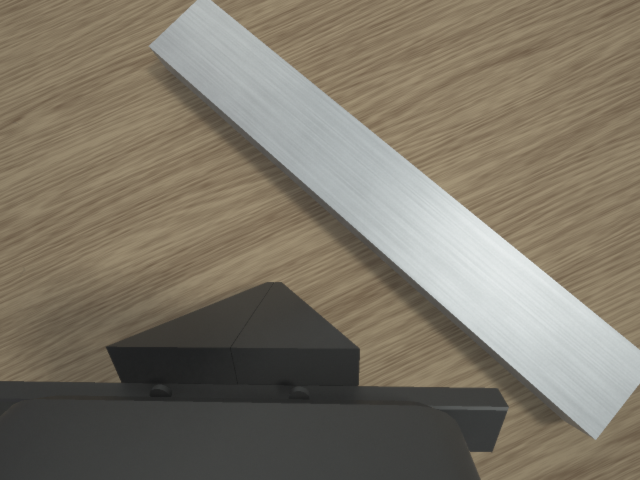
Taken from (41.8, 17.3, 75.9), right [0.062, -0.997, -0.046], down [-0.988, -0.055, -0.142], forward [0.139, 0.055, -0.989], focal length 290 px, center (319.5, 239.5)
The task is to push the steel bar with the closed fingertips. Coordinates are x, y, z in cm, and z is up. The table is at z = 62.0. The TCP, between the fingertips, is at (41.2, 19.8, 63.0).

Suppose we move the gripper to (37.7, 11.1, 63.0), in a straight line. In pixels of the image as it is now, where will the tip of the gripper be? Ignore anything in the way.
(479, 393)

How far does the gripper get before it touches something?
All the way
